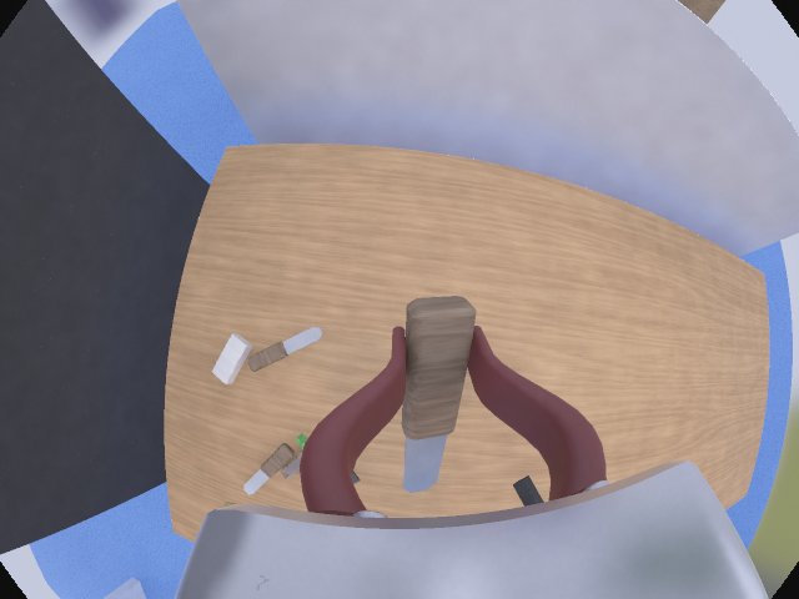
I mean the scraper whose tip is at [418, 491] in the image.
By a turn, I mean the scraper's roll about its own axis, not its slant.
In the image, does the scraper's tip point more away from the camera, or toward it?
Away

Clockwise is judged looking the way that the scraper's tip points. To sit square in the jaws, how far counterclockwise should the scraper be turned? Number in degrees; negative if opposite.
-12

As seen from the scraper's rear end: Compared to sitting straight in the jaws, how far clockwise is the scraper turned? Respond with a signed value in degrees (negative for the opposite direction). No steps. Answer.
-12
